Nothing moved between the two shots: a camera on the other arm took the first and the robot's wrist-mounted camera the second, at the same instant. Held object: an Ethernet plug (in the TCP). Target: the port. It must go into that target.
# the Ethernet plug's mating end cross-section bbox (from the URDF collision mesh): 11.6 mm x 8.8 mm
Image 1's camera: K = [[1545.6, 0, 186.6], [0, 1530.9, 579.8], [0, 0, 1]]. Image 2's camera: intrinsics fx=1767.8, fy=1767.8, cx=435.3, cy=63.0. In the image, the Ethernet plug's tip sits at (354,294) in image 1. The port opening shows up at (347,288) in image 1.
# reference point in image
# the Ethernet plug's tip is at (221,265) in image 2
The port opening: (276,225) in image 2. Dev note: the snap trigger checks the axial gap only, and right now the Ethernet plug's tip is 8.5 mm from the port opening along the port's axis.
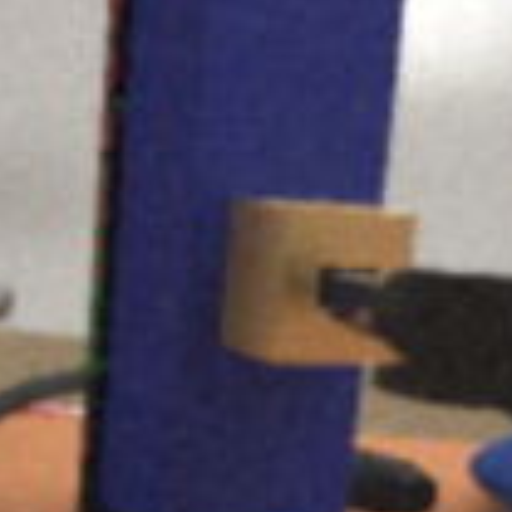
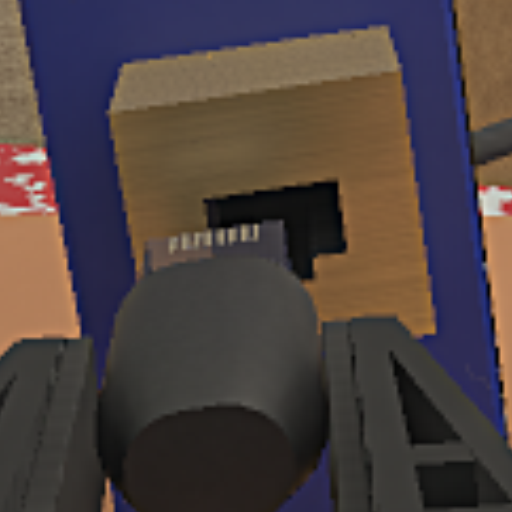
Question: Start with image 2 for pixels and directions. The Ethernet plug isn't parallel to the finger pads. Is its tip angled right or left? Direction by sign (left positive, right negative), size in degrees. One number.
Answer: 0
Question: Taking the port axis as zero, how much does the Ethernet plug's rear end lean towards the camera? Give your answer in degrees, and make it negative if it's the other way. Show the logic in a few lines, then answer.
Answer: If it were straight, the Ethernet plug would be seen about 20° from end-on
It's seen about 20° from end-on
Its rear end leans 20 - 20 = 0°
Answer: 0
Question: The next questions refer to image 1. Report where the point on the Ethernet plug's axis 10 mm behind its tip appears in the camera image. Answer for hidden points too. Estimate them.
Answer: (391,303)
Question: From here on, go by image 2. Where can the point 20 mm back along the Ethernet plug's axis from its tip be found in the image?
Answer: (215,359)
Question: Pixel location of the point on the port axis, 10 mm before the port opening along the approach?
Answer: (277,264)
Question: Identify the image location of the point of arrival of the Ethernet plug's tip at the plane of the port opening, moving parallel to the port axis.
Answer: (222,232)
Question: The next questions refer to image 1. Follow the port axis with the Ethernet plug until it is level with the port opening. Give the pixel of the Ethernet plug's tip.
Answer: (324,287)
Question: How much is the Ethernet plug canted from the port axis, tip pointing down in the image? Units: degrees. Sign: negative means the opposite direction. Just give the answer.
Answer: 0
